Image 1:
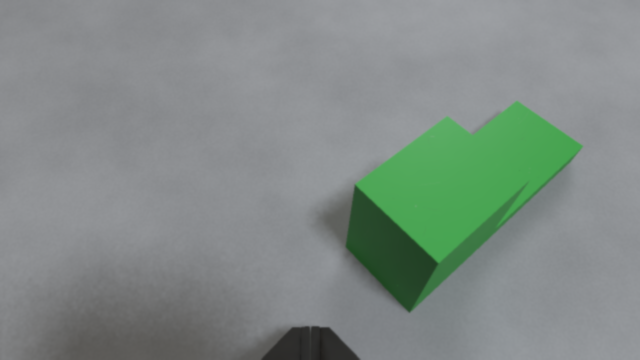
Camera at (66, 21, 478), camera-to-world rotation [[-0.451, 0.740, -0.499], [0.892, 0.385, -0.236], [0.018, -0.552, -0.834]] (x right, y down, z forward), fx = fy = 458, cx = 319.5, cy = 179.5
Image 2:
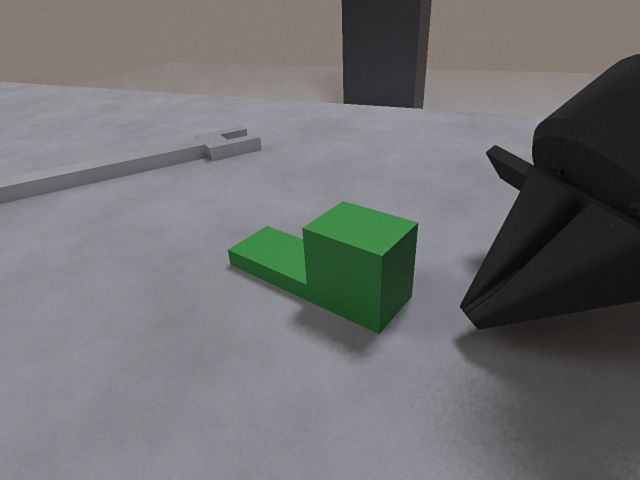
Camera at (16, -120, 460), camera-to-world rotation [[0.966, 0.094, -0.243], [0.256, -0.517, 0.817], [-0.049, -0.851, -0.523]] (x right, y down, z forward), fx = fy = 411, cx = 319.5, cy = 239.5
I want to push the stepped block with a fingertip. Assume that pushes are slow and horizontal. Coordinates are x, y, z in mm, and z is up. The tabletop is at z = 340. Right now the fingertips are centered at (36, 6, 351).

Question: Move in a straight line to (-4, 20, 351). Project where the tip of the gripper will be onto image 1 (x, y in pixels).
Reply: (413, 239)

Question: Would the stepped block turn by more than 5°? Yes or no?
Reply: No
